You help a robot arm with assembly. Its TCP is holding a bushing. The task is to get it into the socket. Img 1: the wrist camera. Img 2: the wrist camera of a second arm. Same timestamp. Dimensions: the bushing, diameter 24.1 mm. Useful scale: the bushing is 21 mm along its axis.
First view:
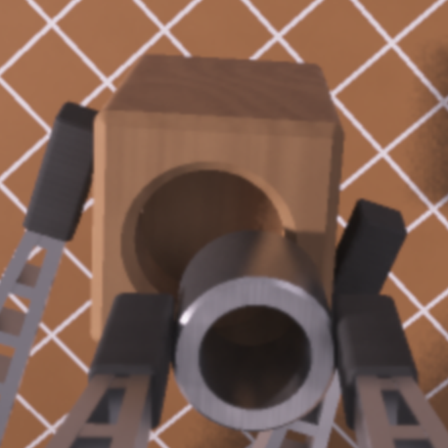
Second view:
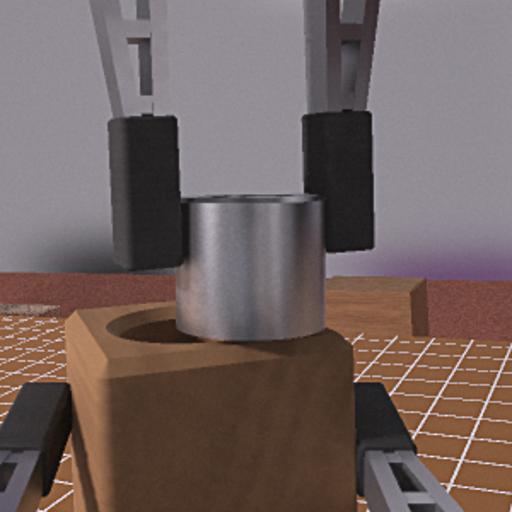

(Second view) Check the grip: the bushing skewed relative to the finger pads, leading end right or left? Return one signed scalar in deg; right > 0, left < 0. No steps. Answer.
-2
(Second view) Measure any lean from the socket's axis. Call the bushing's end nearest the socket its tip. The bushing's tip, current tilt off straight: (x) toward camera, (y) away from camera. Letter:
x
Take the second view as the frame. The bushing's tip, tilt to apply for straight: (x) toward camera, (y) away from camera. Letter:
y
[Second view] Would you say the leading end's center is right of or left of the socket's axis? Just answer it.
Right
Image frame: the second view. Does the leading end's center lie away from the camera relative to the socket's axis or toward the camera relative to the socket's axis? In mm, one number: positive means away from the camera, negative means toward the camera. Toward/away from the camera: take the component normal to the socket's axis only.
-6.1
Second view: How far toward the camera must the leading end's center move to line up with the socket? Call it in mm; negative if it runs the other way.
-6.1
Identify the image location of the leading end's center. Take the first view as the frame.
[251, 299]
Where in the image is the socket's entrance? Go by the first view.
[208, 246]
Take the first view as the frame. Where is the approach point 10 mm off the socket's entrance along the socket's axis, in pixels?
[205, 270]
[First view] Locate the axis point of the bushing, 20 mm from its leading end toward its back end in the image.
[255, 355]
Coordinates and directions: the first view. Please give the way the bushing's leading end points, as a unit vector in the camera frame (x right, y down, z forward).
[-0.04, -0.20, 0.98]
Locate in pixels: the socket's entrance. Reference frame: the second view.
[191, 322]
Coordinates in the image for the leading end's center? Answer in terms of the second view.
[250, 324]
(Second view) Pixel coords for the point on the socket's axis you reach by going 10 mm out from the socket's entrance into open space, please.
[189, 263]
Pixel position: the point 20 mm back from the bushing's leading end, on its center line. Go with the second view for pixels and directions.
[249, 200]
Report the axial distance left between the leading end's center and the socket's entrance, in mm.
0.6 mm
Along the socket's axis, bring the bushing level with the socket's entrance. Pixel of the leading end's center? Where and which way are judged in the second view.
[250, 328]
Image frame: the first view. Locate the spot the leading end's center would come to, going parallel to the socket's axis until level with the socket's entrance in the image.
[251, 297]
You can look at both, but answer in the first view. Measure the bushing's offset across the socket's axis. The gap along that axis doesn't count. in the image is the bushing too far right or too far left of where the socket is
too far right
